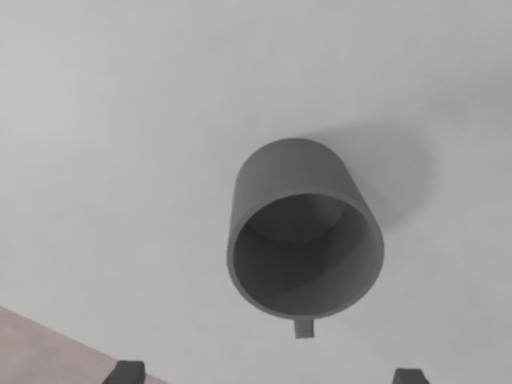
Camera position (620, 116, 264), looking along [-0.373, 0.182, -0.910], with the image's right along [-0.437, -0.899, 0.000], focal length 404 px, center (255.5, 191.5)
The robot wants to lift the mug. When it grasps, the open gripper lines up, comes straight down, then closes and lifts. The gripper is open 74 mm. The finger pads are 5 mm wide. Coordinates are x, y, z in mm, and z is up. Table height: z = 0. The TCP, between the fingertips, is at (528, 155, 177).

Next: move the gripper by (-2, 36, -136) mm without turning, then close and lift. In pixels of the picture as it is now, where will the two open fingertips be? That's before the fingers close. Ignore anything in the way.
(153, 210) and (271, 215)

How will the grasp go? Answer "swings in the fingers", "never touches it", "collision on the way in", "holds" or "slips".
holds

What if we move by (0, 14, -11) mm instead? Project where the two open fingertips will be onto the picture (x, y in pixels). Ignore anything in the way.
(119, 353) and (342, 360)

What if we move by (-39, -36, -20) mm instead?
(300, 363) and (503, 369)

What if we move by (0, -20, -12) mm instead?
(209, 318) and (442, 325)

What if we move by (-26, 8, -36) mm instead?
(184, 345) and (365, 350)

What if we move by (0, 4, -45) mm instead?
(164, 281) and (348, 287)

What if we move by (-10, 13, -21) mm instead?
(145, 351) and (350, 357)

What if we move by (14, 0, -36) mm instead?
(149, 264) and (351, 270)
